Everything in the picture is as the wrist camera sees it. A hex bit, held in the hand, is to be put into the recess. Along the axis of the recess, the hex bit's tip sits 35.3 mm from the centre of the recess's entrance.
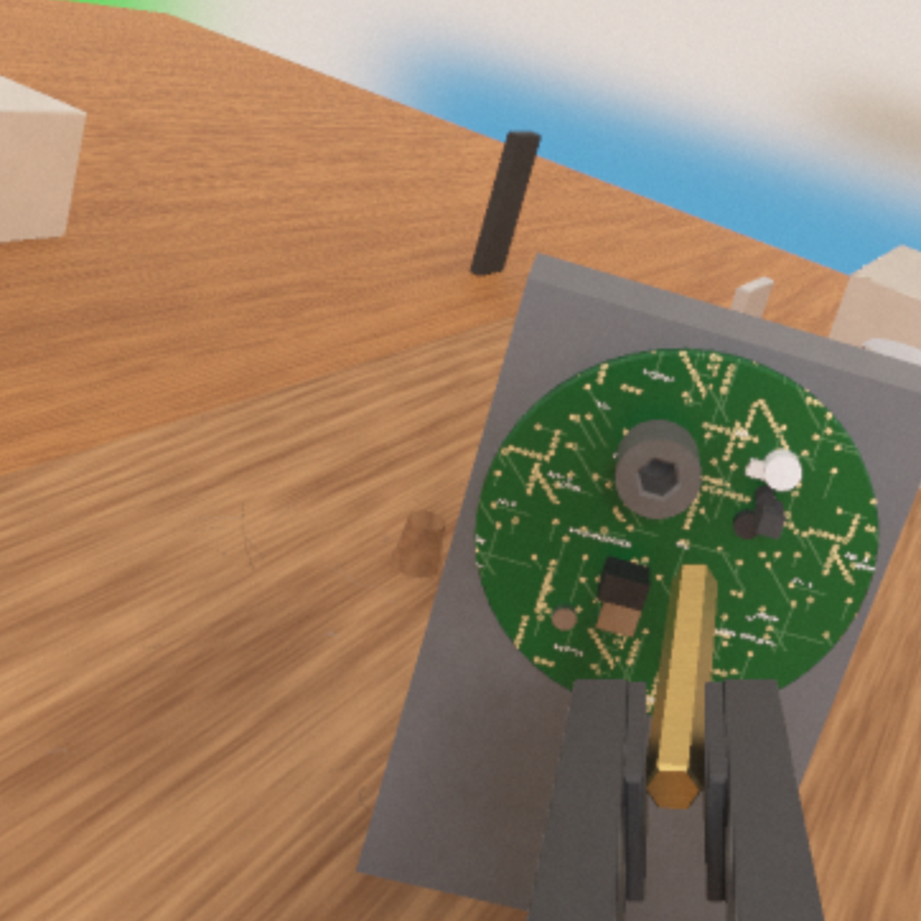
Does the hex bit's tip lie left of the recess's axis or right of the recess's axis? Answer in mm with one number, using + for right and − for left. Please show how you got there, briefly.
Leading end at (694, 580), recess at (658, 479)
Gap along the axis ≈ 35.3 mm
Pushed straight in, it lands at (686, 484)
Its miss has a component of 27.1 px right
Scale that way ≈ 5.33 px/mm
Offset = 27.1 / 5.33 = 5.1 mm
So: 5.1

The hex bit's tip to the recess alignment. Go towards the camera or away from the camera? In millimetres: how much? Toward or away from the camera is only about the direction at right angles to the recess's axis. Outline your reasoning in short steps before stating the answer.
Leading end at (694, 580), recess at (658, 479)
Gap along the axis ≈ 35.3 mm
Pushed straight in, it lands at (686, 484)
Its miss has a component of 6.6 px away from the camera
Scale that way ≈ 4.9 px/mm
Offset = 6.6 / 4.9 = 1.3 mm
So: towards, 1.3 mm

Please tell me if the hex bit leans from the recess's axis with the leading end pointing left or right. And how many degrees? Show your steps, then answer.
Leading end at (694, 580)
30 mm back along its center line: (681, 705)
If it were straight, that would be at (705, 698)
The difference has a component of 24.4 px left
At about 7.61 px/mm, that's 24.4 / 7.61 = 3.2 mm
Its back end leans asin(3.2 / 30) = 6° that way, so its leading end points right
So: right, 6 degrees

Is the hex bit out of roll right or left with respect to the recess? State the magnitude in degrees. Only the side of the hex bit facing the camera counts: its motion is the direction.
left, 18 degrees

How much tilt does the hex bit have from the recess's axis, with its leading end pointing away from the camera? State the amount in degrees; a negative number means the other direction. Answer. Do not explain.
-2

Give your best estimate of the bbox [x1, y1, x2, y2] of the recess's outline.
[639, 461, 677, 497]

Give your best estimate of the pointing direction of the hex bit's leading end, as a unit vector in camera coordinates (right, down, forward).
[0.07, -0.30, 0.95]

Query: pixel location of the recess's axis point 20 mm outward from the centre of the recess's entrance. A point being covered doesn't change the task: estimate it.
(660, 529)

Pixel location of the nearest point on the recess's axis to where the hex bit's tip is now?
(662, 575)
